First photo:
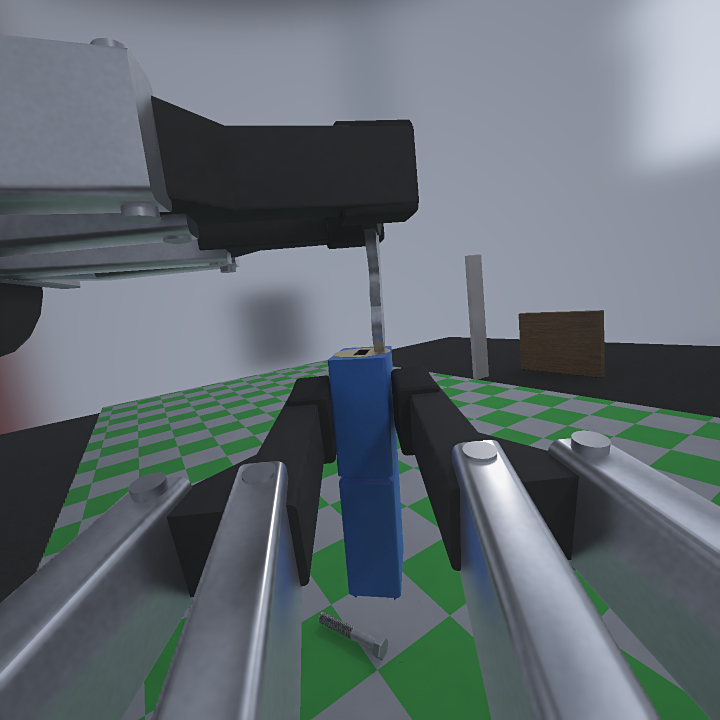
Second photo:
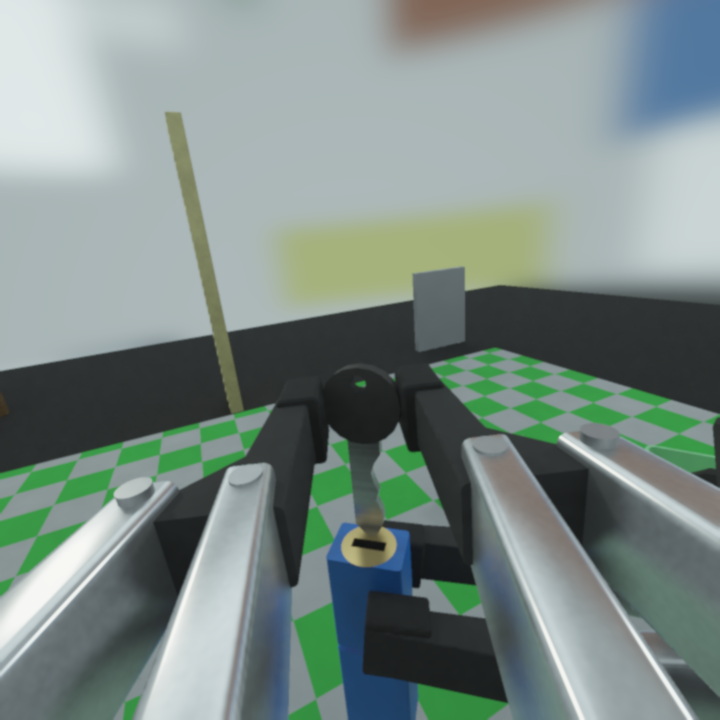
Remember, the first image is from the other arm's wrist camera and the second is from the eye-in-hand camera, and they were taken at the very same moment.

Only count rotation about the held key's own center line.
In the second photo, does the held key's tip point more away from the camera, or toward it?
Away

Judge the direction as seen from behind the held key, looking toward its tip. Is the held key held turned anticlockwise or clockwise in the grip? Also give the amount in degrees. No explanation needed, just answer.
Clockwise, 18°

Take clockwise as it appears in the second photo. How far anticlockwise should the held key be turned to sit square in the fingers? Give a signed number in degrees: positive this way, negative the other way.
18
